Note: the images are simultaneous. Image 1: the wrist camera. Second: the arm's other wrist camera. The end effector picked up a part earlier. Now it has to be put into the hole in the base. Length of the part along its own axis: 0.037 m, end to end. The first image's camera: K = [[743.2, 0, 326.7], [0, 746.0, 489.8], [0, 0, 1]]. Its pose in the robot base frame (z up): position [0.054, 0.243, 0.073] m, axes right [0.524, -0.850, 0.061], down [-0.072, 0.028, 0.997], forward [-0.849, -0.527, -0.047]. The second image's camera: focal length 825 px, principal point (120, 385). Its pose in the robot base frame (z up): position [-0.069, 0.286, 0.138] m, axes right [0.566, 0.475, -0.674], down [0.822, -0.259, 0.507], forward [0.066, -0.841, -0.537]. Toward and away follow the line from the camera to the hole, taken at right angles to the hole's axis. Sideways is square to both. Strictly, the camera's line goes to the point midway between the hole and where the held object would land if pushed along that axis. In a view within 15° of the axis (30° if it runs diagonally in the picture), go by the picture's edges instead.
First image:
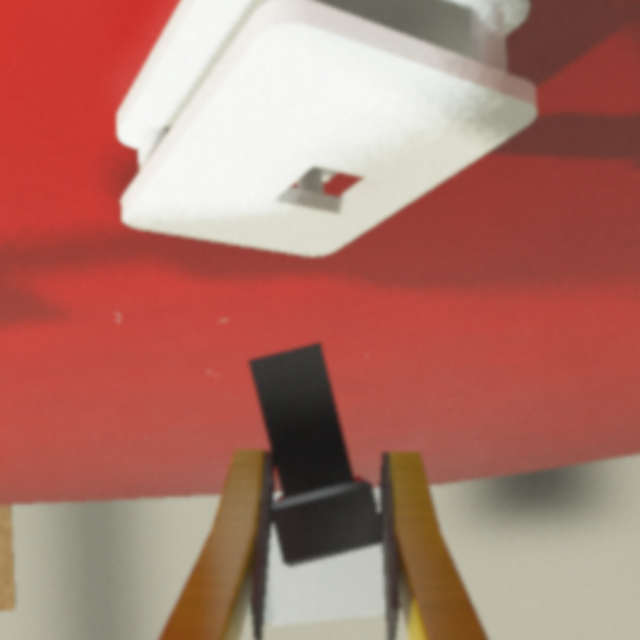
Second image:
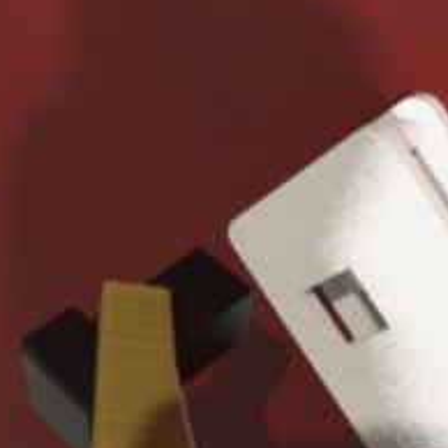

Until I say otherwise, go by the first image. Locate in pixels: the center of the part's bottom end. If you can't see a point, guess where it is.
(285, 355)

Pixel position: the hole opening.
(327, 191)

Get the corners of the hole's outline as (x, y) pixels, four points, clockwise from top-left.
(271, 201), (312, 164), (386, 181), (340, 214)

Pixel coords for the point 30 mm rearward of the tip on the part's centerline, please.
(325, 515)

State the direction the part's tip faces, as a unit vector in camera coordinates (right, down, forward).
[-0.24, -0.97, -0.06]

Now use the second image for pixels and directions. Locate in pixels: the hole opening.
(344, 310)

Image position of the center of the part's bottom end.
(223, 292)

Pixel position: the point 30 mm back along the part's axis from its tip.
(89, 388)

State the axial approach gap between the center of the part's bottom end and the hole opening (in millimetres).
23 mm

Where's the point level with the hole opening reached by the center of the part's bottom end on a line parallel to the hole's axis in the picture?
(298, 237)

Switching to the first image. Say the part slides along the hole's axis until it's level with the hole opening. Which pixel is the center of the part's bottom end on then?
(278, 228)

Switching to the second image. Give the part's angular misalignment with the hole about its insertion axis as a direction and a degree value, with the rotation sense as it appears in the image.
anticlockwise 32 deg

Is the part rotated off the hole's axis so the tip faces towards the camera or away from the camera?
Towards

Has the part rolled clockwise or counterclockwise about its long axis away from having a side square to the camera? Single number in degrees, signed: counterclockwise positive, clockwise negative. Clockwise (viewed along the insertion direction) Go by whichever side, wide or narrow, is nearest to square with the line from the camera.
28
